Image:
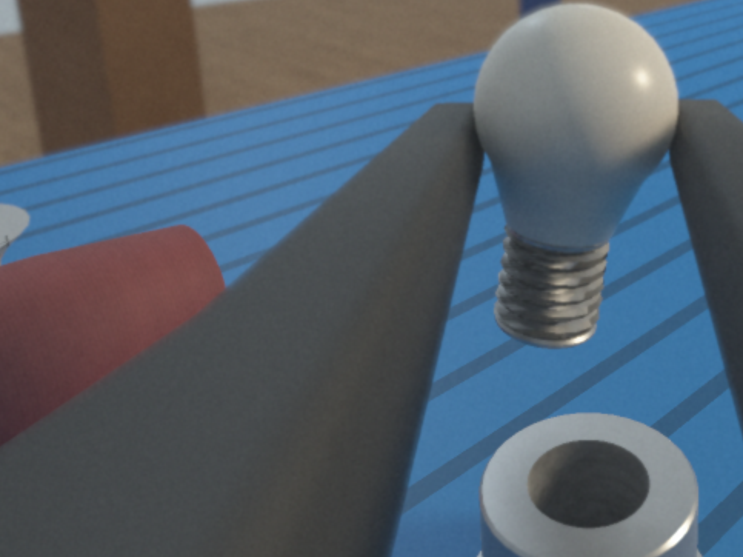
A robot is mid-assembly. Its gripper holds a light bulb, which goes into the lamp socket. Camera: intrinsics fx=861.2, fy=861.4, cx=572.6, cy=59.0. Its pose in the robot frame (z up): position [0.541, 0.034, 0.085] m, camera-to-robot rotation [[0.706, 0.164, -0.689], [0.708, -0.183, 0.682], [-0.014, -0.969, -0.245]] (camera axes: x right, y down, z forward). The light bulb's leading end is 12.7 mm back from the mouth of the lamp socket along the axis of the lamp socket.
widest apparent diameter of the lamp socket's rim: 122 px
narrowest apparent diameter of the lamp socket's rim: 88 px

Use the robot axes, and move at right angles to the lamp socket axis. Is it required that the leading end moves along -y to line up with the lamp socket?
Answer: yes

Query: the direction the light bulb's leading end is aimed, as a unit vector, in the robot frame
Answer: [-0.07, -0.14, -0.99]

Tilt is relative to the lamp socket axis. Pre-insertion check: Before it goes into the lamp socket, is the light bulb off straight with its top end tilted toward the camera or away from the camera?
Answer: Its top end is tilted 3° away from the camera.

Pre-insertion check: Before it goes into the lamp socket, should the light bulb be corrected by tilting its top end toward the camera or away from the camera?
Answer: Its top end should be tilted 3° toward the camera.

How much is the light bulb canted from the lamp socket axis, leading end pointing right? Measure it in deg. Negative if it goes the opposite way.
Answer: -9

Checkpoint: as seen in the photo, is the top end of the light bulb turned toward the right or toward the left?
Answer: right
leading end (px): (545, 322)

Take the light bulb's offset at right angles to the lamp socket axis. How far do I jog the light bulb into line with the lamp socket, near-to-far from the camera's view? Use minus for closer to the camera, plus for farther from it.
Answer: -14.0 mm

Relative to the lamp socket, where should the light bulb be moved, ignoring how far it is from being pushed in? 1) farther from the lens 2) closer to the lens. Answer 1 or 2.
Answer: 2
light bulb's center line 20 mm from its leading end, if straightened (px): (541, 180)
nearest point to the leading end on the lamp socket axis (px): (587, 387)

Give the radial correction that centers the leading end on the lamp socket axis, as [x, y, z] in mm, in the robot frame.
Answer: [13.6, -6.0, 0.0]
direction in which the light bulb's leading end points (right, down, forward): [-0.14, 0.97, 0.20]

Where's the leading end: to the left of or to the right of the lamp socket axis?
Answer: left

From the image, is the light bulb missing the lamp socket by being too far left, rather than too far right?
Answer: Yes

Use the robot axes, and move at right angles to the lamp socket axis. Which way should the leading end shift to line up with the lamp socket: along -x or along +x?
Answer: +x
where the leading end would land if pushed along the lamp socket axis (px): (547, 407)
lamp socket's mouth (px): (588, 480)
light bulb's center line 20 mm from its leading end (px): (565, 179)
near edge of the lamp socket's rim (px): (590, 528)
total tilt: 9°
